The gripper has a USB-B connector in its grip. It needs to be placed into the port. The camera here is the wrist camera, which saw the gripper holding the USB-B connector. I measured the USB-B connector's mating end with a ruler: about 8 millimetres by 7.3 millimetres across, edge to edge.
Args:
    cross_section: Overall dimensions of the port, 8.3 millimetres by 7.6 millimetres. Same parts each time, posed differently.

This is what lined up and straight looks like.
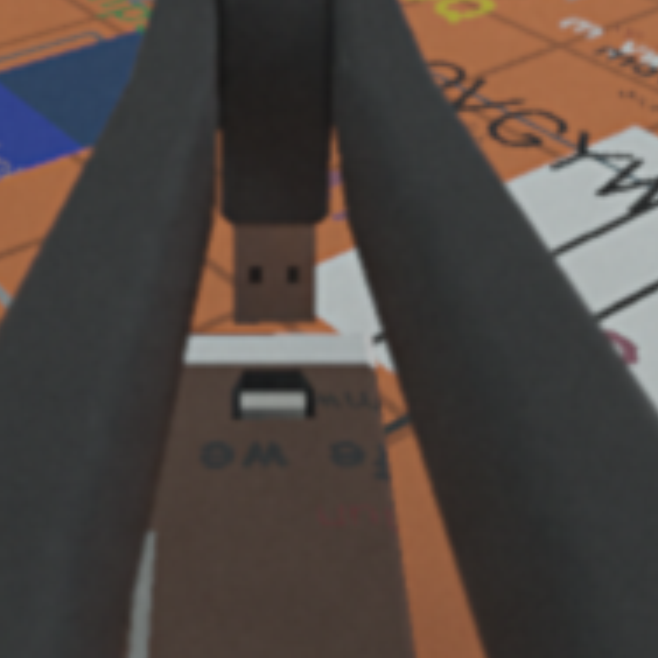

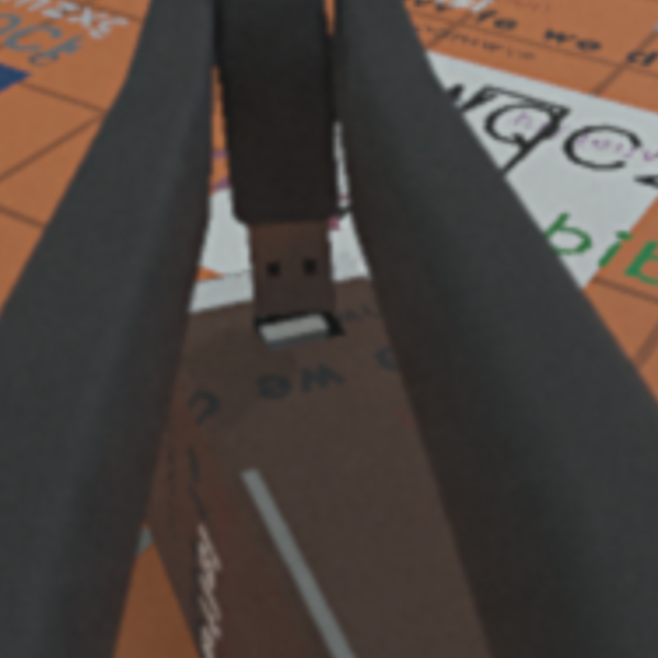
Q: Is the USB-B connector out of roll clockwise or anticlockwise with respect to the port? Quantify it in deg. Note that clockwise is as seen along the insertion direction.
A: clockwise, 19°
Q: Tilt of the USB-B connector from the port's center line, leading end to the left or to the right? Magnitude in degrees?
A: right, 4°

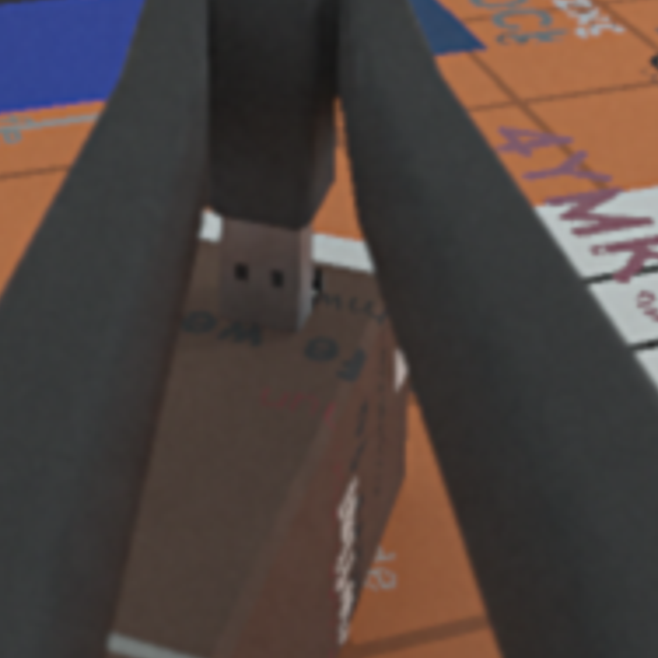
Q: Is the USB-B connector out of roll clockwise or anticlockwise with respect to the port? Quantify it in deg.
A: anticlockwise, 2°
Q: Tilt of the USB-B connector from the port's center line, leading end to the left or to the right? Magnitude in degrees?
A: left, 1°

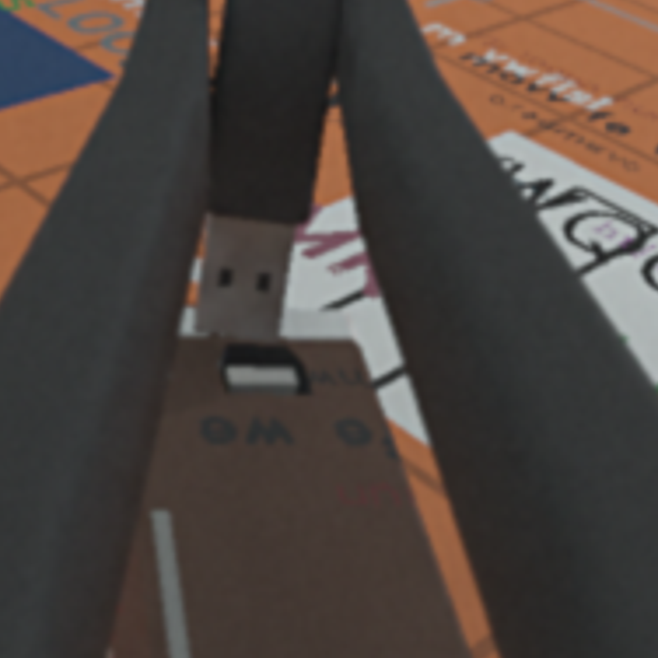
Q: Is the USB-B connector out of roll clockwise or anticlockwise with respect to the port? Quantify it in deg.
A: clockwise, 8°

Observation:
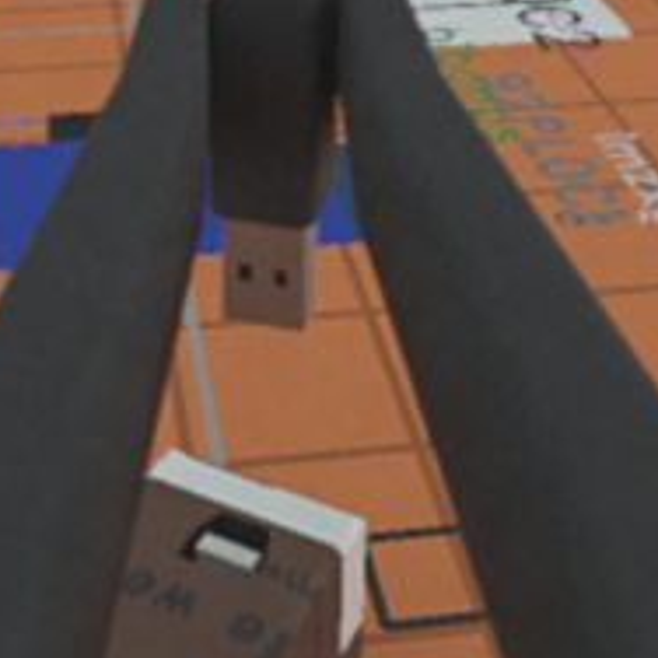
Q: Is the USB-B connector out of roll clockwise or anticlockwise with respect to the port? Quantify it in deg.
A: anticlockwise, 11°
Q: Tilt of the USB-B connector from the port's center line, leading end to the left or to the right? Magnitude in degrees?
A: 0°
